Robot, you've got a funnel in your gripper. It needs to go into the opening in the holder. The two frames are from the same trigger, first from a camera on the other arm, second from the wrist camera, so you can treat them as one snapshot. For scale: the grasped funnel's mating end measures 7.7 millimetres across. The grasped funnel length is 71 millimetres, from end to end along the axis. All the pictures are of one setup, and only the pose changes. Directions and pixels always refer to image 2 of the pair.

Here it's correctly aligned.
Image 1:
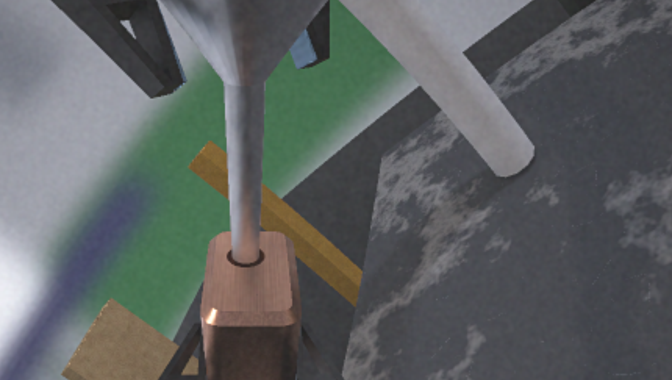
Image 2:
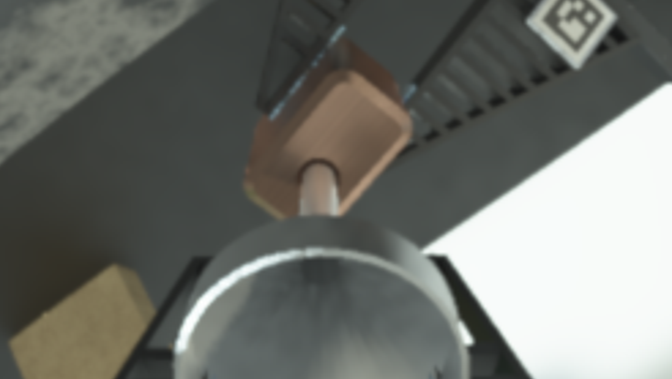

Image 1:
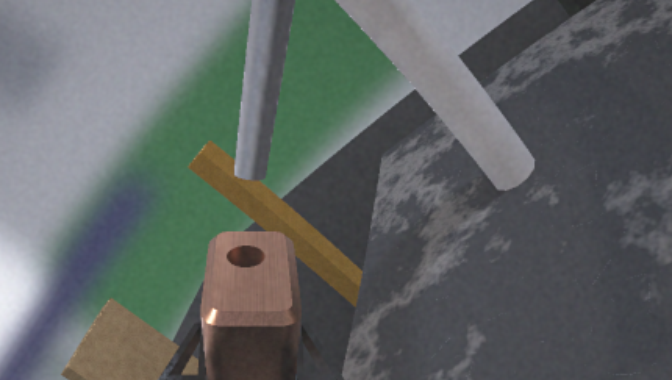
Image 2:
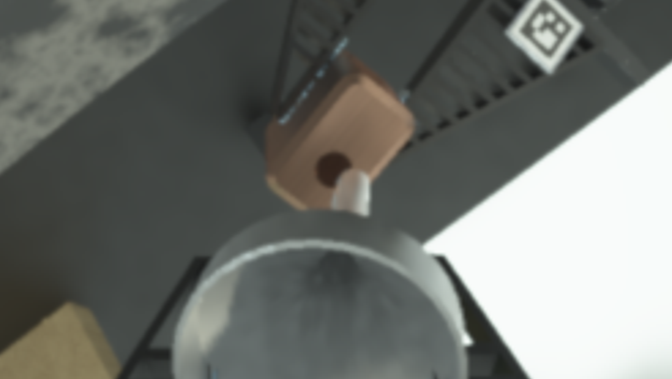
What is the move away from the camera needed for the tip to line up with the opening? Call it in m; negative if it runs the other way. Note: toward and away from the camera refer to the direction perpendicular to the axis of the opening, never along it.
+0.003

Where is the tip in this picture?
(353, 184)

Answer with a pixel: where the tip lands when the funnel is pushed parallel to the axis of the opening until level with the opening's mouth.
(342, 153)
